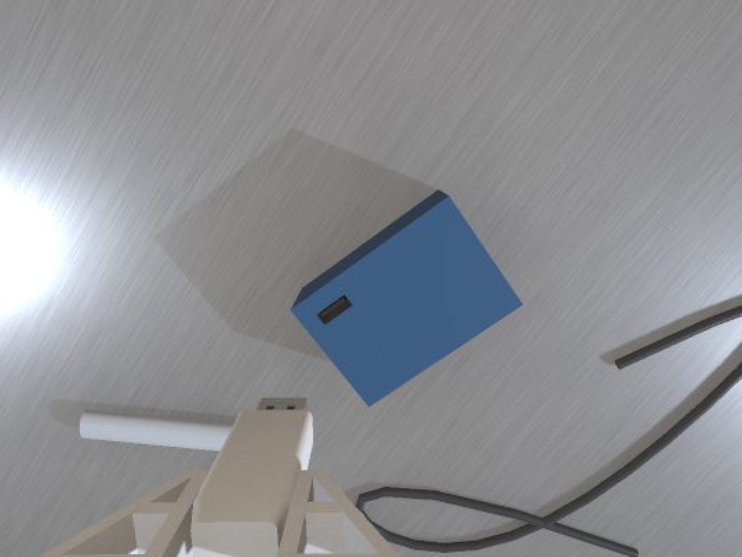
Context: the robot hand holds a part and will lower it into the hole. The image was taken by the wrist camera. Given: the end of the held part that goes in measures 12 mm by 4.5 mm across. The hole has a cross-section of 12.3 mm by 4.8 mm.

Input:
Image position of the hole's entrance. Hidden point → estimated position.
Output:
(334, 310)
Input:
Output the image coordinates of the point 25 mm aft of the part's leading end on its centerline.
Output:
(265, 458)
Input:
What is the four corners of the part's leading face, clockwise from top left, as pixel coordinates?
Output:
(261, 397), (307, 397), (307, 412), (262, 412)
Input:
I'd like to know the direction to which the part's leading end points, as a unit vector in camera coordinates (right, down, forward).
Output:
[-0.01, -0.27, 0.96]
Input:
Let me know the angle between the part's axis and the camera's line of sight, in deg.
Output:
29
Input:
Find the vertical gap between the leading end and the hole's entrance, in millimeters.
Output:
48
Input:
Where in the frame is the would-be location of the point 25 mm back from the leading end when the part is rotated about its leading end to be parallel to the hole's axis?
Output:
(265, 458)
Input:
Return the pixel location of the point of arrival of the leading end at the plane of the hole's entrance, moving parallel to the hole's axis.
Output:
(307, 341)
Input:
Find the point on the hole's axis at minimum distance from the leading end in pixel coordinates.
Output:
(320, 364)
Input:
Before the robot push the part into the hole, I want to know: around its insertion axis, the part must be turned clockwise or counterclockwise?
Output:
Counterclockwise
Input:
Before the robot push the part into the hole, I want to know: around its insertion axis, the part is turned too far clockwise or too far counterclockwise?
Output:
Too far clockwise
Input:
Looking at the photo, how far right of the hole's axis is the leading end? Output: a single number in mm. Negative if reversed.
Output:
-6
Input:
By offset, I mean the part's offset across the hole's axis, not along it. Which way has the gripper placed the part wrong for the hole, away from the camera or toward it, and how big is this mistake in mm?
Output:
Away from the camera, 14 mm.
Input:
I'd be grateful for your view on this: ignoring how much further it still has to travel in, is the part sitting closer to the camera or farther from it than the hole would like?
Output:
farther
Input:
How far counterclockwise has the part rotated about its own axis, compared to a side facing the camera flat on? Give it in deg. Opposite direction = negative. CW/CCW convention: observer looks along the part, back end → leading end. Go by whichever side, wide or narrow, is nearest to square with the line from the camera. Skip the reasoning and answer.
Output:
20
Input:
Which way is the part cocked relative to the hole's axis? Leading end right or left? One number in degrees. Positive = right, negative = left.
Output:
0
